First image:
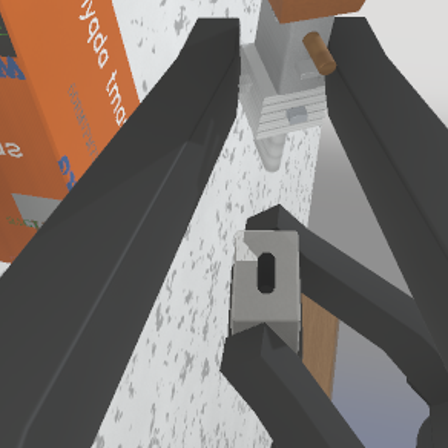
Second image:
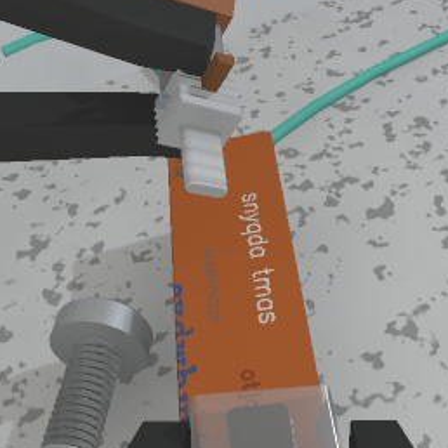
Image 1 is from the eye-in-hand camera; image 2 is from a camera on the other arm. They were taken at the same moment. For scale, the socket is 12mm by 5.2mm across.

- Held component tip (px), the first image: (266, 154)
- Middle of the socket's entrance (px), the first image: (266, 272)
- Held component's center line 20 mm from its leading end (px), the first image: (278, 96)
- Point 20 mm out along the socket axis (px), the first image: (267, 231)
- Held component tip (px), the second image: (206, 190)
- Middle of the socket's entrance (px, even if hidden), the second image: (256, 411)
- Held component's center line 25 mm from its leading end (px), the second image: (197, 108)
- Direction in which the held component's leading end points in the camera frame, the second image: [0.13, 0.89, -0.44]
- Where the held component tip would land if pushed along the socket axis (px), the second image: (236, 414)
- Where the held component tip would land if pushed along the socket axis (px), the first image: (264, 286)
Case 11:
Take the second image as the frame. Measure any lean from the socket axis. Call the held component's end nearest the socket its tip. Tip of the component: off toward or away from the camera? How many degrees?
Away, 7°
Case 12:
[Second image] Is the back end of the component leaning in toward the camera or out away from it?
toward
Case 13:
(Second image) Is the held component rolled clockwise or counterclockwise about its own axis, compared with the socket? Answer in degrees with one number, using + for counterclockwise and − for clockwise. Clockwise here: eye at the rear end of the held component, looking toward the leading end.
21
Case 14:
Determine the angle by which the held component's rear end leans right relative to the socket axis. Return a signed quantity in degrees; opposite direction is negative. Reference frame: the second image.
1
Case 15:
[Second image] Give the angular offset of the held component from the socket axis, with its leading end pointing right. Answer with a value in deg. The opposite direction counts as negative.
-1
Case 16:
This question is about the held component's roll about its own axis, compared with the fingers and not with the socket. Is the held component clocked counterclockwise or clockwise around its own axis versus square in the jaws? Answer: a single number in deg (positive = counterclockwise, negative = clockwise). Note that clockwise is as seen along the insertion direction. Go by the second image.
21
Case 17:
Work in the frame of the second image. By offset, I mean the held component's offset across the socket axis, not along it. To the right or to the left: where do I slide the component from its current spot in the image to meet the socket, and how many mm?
To the right, 4 mm
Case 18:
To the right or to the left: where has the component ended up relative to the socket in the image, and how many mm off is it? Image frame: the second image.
To the left, 4 mm
